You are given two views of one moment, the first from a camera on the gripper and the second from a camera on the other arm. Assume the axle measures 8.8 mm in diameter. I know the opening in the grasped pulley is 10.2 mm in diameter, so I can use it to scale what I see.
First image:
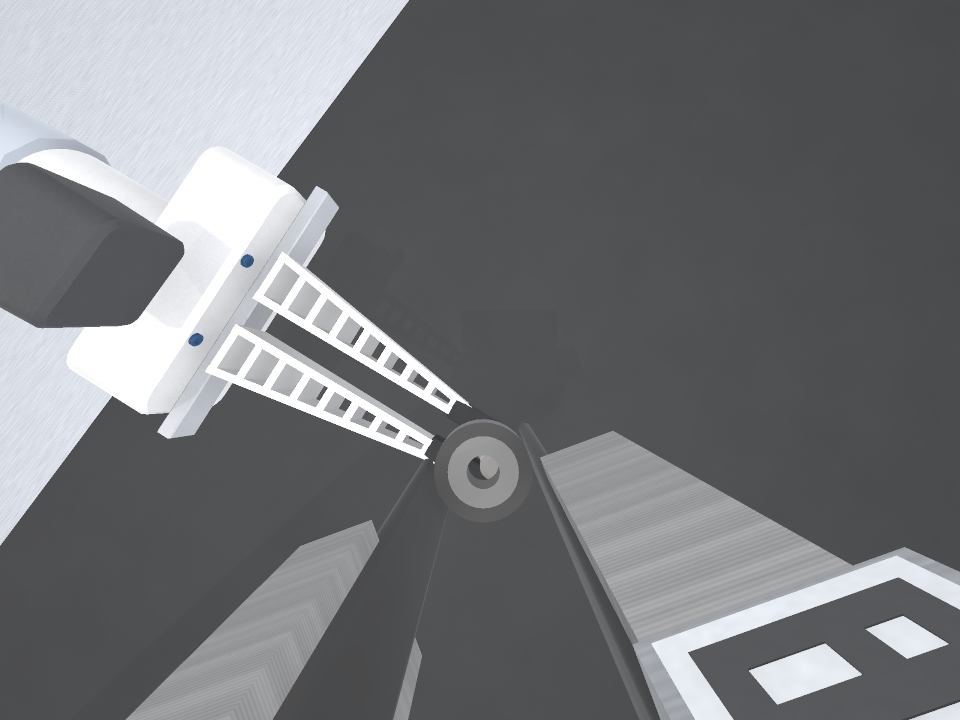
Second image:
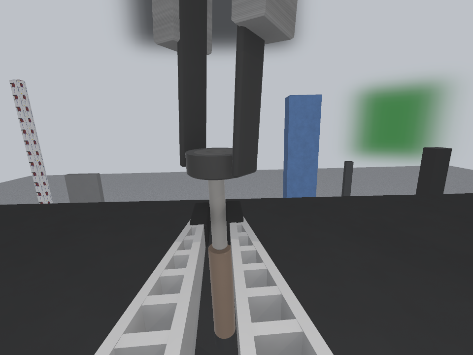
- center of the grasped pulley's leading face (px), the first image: (483, 464)
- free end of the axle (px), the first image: (492, 467)
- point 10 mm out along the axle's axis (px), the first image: (493, 473)
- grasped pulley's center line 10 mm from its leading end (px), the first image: (483, 471)
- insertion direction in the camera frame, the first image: [0.02, 0.08, 1.00]
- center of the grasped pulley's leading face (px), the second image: (216, 172)
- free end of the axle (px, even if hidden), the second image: (215, 172)
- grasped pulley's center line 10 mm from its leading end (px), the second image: (216, 153)
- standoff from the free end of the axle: 0.6 mm
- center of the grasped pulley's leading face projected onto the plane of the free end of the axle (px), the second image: (216, 173)
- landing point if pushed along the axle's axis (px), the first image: (483, 464)

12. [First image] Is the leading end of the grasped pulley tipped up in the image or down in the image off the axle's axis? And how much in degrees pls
up, 1.9°

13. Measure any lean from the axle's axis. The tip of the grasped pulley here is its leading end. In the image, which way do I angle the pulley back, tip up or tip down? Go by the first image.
Tip down

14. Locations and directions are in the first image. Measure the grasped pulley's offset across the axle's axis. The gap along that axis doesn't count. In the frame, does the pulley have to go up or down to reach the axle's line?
It has to go down in the frame.

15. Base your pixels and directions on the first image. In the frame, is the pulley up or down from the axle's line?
It's up from the line in the frame.

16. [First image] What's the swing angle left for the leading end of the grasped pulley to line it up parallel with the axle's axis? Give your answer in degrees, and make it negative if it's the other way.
-0.5
